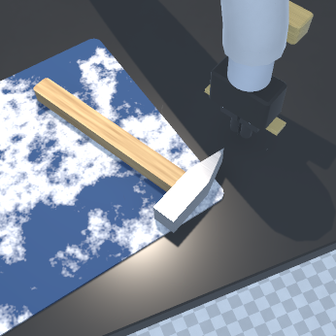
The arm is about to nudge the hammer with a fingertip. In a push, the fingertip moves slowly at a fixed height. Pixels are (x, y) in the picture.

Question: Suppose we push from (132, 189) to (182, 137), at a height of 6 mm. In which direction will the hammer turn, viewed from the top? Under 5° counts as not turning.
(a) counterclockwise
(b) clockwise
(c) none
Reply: b
